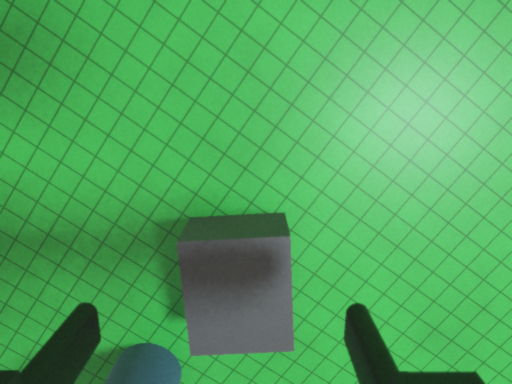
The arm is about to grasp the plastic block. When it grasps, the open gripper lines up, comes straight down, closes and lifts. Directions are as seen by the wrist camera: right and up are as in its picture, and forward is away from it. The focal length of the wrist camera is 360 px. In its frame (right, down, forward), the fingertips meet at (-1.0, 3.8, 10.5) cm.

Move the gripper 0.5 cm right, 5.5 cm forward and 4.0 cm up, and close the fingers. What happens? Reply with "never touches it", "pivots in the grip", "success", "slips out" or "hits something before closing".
never touches it
